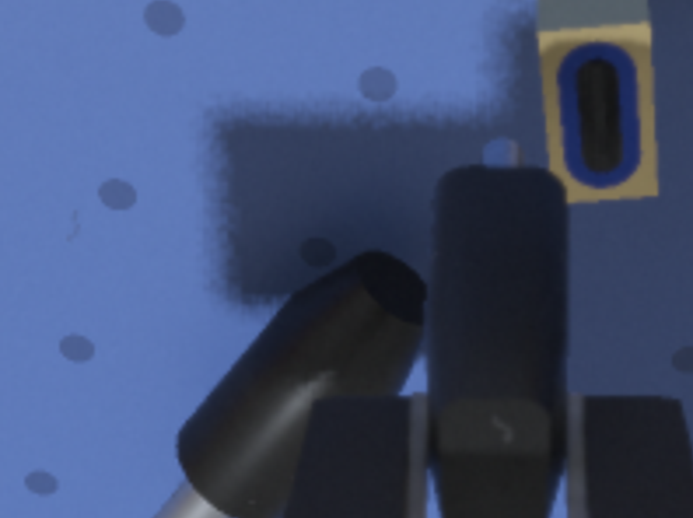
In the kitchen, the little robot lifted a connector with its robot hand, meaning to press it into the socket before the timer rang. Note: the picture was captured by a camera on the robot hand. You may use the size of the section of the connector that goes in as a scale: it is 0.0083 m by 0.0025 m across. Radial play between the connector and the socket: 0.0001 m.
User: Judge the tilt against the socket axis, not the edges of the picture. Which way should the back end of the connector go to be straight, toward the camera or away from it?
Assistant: Toward the camera, by 2°.

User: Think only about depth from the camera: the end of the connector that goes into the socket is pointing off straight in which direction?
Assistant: Toward the camera

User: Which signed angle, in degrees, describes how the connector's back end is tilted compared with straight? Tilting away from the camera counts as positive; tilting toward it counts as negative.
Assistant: +2°

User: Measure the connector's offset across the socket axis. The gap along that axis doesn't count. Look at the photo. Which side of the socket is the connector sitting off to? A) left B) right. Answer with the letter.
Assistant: A

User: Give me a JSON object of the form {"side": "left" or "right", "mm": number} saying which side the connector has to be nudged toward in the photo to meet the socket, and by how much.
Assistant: {"side": "right", "mm": 6.3}

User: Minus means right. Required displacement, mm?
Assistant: -6.3 mm

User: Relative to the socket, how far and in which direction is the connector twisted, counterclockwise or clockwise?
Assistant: It's twisted 6° clockwise.
